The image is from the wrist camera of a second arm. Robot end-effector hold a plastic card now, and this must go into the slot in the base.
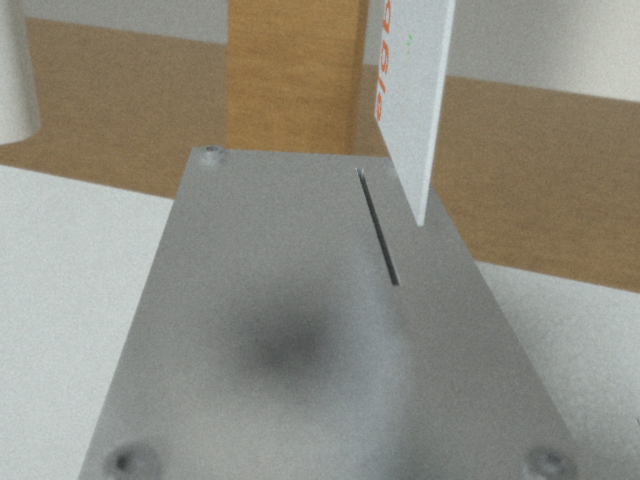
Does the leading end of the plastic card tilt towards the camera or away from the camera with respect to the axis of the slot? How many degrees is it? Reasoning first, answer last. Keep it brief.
If it were straight, the plastic card would be seen about 70° from end-on
It's seen about 68° from end-on
Its back end leans 70 - 68 = 2° towards the camera, so its leading end points away from the camera
Answer: 2° away
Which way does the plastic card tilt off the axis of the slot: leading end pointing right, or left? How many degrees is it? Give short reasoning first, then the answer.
Leading end at [394, 161]
20 mm back along its center line: [405, 59]
If it were straight, that would be at [408, 58]
The difference has a component of 2.6 px left
At about 5.5 px/mm, that's 2.6 / 5.5 = 0.5 mm
Its back end leans asin(0.5 / 20) = 1° that way, so its leading end points right
Answer: 1° right
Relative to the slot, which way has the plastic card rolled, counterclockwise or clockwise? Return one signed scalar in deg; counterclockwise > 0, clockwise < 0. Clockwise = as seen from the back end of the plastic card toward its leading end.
0
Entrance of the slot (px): [374, 215]
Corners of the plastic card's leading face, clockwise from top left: [375, 118], [379, 118], [421, 222], [415, 222]
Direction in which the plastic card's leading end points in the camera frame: [-0.05, 0.87, 0.49]
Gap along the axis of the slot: 12.5 mm
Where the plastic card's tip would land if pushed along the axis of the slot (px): [386, 218]
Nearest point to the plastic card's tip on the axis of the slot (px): [381, 158]
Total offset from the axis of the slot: 2.5 mm
